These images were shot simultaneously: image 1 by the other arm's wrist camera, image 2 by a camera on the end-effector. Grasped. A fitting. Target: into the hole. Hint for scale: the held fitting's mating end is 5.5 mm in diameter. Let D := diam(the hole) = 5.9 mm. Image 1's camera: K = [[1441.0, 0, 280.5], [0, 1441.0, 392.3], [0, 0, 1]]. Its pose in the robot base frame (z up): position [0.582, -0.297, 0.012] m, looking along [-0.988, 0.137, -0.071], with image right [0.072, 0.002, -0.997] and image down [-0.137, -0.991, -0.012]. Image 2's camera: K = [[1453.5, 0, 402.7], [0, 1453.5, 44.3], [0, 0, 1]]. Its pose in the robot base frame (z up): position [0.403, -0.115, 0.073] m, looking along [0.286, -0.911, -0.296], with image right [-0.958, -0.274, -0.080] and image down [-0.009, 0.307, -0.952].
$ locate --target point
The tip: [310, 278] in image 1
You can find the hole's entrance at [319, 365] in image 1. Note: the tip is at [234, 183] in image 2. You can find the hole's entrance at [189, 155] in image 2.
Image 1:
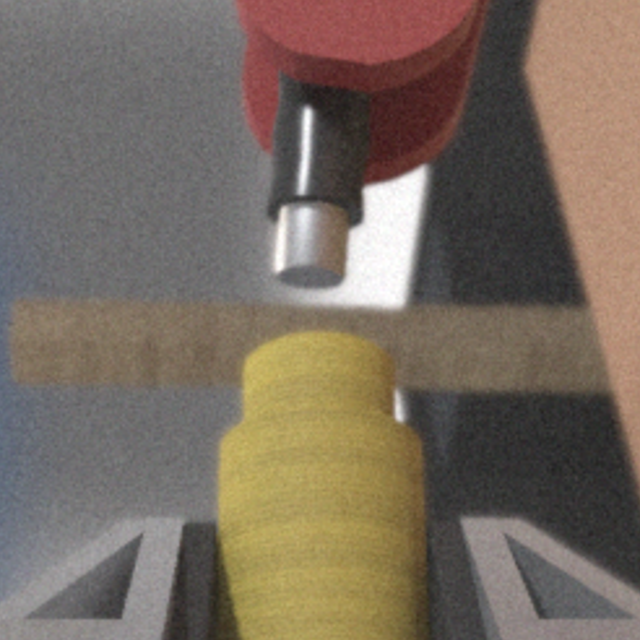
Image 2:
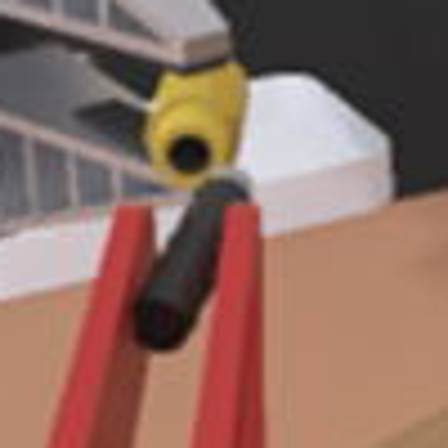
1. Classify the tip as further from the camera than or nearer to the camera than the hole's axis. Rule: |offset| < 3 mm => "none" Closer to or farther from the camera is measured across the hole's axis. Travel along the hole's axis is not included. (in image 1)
further
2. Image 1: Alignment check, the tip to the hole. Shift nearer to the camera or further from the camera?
nearer
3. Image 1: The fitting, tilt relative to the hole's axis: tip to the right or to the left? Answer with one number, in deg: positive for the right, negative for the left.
-5
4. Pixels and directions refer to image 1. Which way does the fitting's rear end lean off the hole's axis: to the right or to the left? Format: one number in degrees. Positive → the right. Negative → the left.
5
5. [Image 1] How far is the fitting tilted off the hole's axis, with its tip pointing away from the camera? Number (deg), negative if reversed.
11
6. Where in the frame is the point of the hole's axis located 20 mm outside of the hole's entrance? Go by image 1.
[316, 124]
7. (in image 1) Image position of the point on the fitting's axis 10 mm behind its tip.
[319, 156]
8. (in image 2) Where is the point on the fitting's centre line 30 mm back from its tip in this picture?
[163, 314]
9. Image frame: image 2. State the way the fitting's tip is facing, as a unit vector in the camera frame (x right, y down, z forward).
[0.15, -0.39, 0.91]
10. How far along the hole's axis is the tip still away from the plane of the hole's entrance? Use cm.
1.08 cm
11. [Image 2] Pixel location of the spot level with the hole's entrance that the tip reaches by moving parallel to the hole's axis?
[239, 151]
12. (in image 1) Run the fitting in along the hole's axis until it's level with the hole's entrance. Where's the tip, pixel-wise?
[311, 407]
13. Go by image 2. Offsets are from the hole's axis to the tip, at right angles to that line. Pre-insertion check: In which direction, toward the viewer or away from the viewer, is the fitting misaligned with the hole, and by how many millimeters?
Toward the viewer, 2.0 mm
